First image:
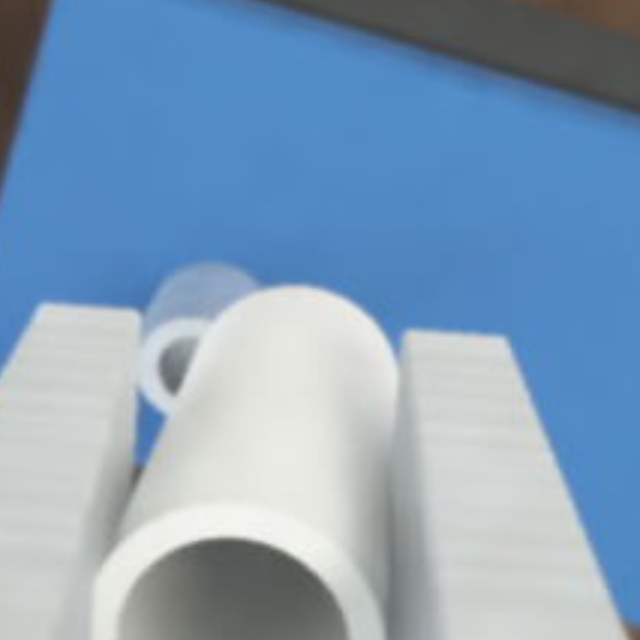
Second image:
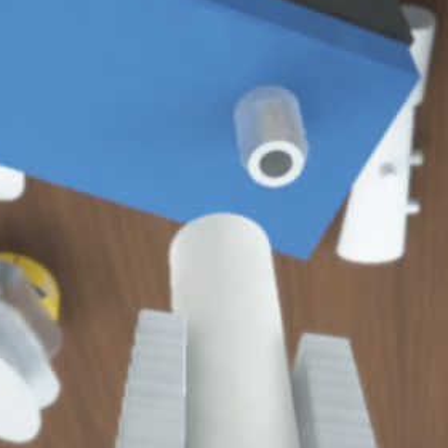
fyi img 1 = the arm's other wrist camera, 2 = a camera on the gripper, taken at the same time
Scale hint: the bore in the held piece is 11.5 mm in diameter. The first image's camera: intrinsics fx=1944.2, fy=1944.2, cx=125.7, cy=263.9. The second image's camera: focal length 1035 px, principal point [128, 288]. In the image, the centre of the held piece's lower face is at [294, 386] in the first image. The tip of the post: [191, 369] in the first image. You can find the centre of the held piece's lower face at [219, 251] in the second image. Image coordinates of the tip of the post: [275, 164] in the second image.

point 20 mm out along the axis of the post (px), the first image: [158, 443]
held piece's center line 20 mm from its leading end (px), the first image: [273, 476]
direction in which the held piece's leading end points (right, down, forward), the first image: [0.15, -0.21, 0.97]
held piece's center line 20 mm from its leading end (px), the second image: [228, 345]
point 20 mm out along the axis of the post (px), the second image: [289, 241]
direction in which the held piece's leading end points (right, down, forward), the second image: [0.01, -0.66, 0.75]
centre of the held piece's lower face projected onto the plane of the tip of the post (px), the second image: [213, 181]
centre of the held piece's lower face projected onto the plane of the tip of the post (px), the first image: [309, 323]
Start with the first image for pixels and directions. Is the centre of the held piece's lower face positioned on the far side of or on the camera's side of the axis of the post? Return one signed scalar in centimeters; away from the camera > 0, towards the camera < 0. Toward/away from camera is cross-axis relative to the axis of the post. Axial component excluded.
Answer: -0.7
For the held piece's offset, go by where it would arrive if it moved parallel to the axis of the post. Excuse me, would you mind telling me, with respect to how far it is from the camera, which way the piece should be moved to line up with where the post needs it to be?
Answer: Farther from the camera
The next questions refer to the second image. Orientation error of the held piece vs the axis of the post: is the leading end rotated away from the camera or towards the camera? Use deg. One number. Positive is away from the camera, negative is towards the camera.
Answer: 0
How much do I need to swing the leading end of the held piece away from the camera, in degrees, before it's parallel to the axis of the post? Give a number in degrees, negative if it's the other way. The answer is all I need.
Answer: 0
